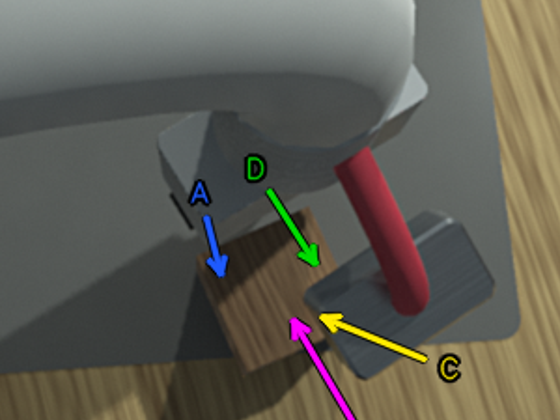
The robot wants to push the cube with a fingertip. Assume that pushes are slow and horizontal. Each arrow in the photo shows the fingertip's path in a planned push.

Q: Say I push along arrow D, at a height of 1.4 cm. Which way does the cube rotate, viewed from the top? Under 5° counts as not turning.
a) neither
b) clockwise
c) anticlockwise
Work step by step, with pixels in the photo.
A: The push goes from (269, 191) to (315, 262).
In the photo, it goes mostly down.
The center of mass is at (274, 294).
The push's line passes right of the center of mass.
Pushing down, right of the center of mass, turns it clockwise.
Answer: b
